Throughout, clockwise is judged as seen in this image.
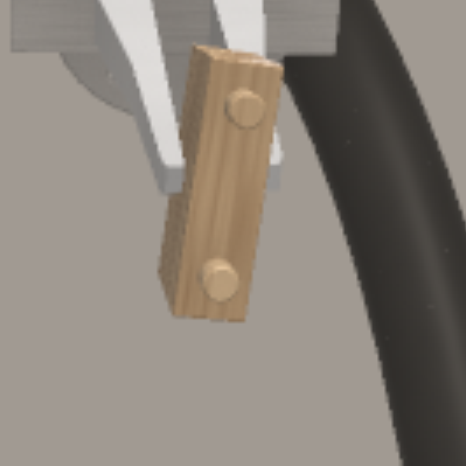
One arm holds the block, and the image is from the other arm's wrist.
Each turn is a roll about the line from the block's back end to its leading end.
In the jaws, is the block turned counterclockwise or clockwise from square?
clockwise
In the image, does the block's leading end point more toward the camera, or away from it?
toward
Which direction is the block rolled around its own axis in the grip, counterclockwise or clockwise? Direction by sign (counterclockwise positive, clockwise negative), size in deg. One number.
-7.8
